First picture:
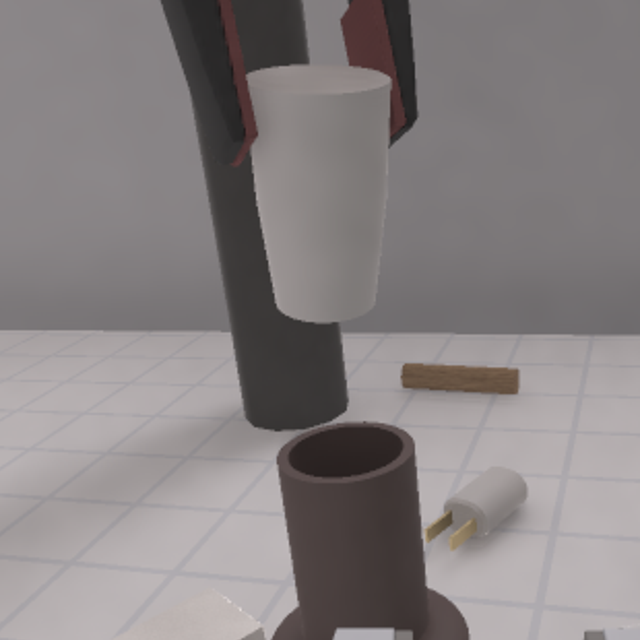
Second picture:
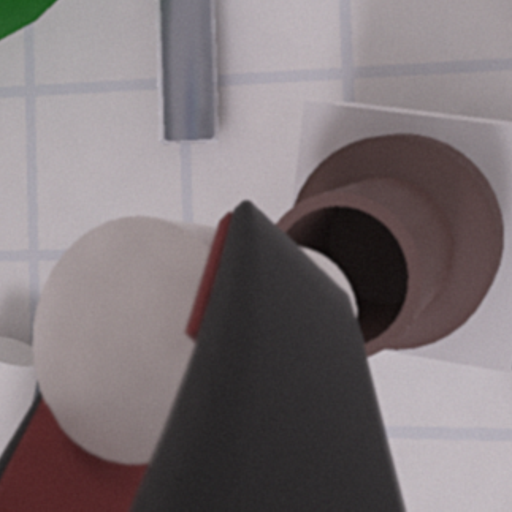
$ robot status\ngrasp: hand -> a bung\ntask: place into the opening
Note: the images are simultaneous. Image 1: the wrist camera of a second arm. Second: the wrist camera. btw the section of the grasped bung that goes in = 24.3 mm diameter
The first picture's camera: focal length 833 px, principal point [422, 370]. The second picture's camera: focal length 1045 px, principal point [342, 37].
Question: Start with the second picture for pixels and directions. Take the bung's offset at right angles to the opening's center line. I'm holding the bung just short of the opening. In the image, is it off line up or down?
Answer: down
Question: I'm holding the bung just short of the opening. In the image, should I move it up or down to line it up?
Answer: up
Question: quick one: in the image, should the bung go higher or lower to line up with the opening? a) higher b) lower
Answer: a
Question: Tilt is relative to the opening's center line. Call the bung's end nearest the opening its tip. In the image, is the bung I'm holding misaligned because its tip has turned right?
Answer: Yes
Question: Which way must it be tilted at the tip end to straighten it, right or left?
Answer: left
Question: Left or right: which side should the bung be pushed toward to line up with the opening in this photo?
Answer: left
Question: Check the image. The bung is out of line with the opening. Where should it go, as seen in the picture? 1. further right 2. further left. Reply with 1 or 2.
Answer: 2
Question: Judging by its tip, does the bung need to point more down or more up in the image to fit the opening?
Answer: up
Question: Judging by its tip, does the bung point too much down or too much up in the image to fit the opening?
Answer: down
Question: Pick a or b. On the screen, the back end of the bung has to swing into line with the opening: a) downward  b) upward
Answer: a
